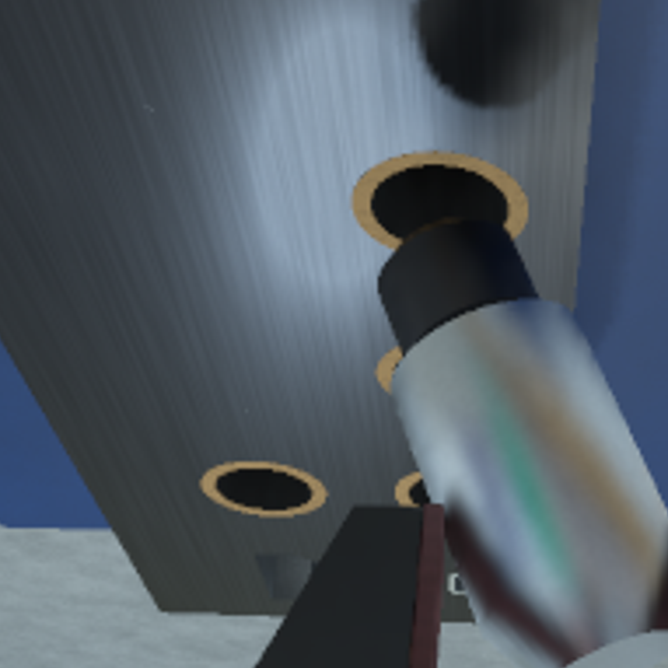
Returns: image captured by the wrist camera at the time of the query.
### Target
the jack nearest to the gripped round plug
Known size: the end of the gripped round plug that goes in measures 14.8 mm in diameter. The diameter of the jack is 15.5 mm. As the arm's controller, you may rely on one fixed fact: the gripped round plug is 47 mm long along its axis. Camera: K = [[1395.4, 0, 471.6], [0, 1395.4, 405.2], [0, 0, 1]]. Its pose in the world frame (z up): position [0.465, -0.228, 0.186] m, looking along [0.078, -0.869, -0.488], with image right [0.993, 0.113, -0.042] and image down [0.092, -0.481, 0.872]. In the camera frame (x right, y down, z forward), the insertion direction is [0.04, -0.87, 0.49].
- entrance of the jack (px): [439, 208]
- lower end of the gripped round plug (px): [438, 250]
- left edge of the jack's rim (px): [370, 203]
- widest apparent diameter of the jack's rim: 139 px
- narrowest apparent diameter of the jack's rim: 84 px
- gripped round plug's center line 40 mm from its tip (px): [584, 596]
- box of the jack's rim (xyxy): [370, 164, 508, 249]
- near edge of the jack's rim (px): [442, 164]
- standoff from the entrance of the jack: 11.7 mm
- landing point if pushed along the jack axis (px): [444, 161]
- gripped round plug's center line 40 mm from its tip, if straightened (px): [414, 620]
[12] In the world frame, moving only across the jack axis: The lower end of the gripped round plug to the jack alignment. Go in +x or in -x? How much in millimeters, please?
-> +x, 0.2 mm
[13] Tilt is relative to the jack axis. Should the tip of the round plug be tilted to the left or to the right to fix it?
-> The tip should be tilted to the right.
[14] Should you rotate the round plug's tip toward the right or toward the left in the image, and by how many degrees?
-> Toward the right, 22°
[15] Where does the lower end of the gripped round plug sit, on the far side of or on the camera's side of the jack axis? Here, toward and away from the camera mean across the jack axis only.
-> camera's side
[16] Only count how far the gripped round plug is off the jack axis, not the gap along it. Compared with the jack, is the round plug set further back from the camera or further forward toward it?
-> Further forward
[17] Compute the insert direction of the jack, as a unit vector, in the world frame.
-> [0.00, 0.00, -1.00]
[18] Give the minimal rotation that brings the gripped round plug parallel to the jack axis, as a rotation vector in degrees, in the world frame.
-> [2, -22, 0]
